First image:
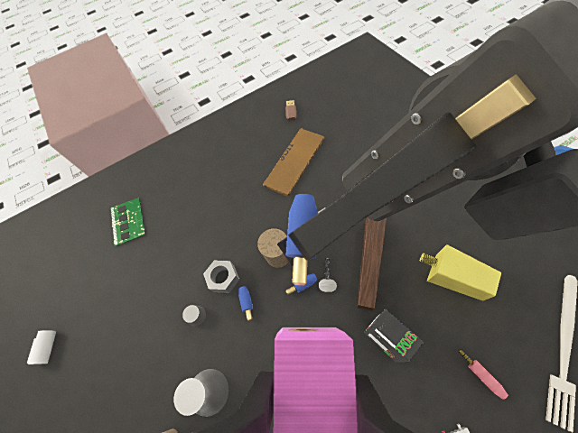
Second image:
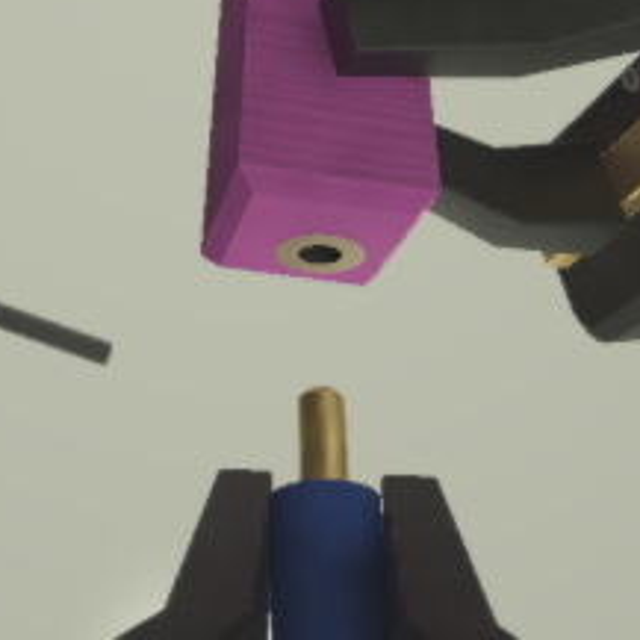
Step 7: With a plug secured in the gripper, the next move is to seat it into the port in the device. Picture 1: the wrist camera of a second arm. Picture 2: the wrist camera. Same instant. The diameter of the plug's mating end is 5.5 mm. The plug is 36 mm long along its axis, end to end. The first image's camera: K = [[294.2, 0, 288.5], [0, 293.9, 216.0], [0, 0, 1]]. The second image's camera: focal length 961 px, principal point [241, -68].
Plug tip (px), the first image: [299, 285]
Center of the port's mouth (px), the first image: [303, 329]
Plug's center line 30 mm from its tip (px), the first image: [303, 210]
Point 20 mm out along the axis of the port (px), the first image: [302, 275]
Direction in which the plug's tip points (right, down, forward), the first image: [-0.07, 0.96, -0.27]
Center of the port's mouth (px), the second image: [320, 254]
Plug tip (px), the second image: [320, 392]
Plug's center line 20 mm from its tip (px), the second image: [328, 595]
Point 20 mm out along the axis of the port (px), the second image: [321, 424]
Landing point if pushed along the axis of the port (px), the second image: [319, 259]
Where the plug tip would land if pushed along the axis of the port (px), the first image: [299, 330]
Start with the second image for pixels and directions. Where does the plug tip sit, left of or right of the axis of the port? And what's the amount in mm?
0 mm
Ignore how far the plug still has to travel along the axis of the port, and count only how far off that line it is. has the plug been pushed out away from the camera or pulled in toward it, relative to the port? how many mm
pushed out away from the camera, 1 mm
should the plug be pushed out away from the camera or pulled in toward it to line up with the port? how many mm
pulled in toward the camera, 1 mm
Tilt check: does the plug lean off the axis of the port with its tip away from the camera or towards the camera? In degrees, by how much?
Away, 4°
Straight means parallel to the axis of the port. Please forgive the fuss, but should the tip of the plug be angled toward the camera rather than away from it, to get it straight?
Yes
